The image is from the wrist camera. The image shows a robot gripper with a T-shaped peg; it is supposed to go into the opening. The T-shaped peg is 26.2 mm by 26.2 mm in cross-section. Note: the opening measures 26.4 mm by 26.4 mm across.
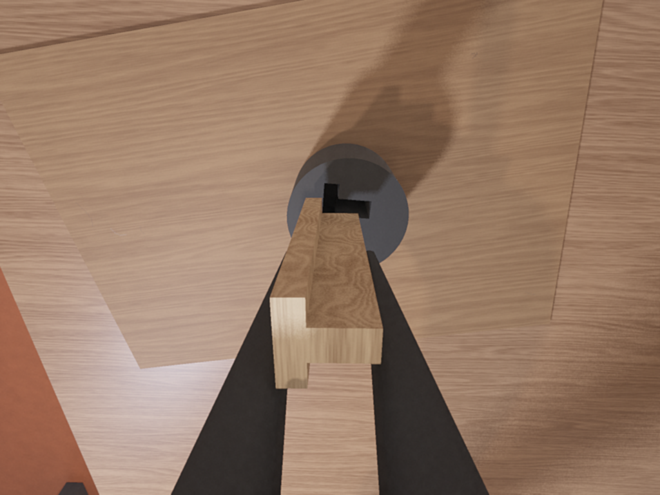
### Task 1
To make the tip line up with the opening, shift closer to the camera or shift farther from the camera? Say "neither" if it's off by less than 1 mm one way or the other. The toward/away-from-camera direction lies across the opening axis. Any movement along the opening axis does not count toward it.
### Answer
closer
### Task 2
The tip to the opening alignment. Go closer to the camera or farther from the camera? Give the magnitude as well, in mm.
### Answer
1.9 mm closer
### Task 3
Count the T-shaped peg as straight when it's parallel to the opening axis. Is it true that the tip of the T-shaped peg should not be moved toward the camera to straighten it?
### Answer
No
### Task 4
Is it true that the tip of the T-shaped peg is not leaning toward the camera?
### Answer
Yes
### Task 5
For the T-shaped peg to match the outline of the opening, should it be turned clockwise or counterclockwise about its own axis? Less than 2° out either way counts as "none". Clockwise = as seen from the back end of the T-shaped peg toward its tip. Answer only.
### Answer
clockwise
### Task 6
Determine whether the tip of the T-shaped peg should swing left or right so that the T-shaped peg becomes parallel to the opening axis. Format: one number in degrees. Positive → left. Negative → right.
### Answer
0.4
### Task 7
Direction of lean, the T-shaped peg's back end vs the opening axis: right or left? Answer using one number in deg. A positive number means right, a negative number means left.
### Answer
-0.4
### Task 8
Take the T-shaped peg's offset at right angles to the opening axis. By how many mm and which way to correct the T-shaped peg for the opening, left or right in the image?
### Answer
8.1 mm right
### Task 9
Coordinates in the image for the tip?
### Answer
[332, 223]
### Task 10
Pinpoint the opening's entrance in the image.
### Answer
[346, 208]
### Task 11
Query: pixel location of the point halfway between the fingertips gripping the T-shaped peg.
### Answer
[330, 257]
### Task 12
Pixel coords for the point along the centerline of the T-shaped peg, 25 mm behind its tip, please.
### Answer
[331, 239]
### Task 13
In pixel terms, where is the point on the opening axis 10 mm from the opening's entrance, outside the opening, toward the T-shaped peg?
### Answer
[347, 214]
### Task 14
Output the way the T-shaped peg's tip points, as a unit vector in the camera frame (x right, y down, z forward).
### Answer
[0.02, -0.36, 0.93]
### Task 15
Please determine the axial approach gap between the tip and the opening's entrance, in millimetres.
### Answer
15.1
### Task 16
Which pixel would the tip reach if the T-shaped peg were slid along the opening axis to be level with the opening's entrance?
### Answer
[331, 212]
